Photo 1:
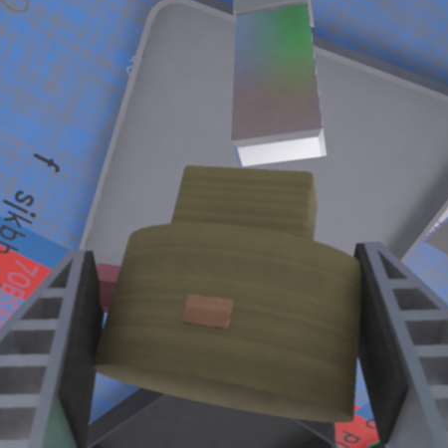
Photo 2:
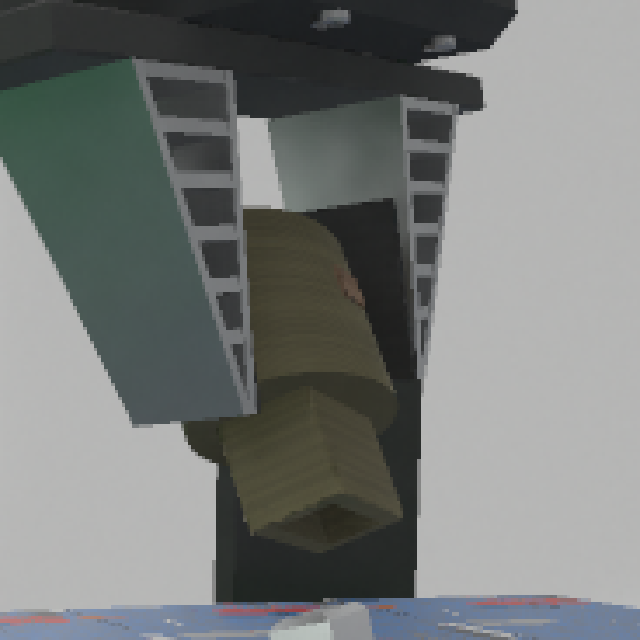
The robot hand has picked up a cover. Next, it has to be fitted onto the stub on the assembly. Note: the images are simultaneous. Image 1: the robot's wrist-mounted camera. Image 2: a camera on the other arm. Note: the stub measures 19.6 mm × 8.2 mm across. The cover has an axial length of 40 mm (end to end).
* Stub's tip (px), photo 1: [279, 152]
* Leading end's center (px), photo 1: [251, 185]
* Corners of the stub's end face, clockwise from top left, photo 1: [237, 148], [317, 137], [320, 156], [242, 166]
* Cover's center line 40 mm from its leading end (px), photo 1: [215, 392]
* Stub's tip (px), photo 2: [318, 610]
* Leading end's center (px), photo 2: [330, 525]
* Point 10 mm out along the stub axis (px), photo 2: [303, 537]
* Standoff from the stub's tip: 11 mm
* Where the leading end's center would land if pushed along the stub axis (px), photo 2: [346, 603]
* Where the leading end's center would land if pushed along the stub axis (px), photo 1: [252, 147]
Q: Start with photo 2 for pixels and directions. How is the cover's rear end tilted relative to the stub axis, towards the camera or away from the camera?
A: Away
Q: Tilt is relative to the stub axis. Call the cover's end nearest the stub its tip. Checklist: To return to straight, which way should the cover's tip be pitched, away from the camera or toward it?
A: The tip should be pitched 14° away from the camera.
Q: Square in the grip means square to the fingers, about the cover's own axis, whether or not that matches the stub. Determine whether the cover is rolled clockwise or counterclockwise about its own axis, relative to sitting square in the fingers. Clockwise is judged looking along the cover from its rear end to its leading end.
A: Counterclockwise
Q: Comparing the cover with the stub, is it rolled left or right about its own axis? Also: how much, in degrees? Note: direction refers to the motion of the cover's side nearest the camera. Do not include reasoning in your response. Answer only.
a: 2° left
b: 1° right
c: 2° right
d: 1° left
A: a
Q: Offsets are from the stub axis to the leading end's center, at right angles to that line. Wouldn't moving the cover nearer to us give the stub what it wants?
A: Yes
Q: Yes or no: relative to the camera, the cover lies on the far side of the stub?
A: Yes
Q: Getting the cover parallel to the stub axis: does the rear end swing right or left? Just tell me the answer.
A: Right
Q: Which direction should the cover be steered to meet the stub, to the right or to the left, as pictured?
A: It should be steered to the left.
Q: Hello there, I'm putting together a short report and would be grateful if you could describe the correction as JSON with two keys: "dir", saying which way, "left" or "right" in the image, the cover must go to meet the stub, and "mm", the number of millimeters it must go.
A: {"dir": "left", "mm": 4}
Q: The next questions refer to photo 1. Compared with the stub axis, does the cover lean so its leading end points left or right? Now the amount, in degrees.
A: Right, 9°
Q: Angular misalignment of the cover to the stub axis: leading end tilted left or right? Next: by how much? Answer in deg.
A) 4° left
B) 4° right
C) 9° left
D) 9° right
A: D
